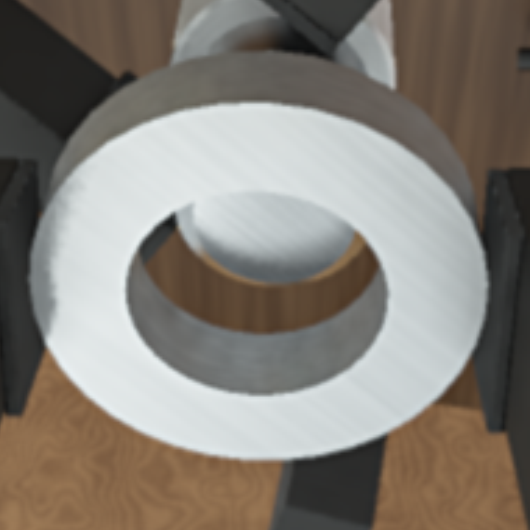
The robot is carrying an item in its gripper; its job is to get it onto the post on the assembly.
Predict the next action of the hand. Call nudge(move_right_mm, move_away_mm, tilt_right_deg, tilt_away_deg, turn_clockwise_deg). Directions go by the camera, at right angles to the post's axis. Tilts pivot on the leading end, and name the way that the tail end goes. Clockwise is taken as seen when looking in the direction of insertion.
nudge(1.3, -0.8, 0, 0, 0)
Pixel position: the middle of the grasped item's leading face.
(259, 239)
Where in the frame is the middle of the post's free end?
(274, 219)
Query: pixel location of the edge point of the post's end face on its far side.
(270, 283)
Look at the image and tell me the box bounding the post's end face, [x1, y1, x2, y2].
[193, 151, 355, 282]
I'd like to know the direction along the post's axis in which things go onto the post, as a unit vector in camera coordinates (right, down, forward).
[0.07, -0.62, 0.78]
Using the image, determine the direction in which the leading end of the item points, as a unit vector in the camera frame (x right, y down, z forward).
[0.07, -0.62, 0.78]
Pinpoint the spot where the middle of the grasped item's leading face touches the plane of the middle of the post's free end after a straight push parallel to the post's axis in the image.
(260, 225)
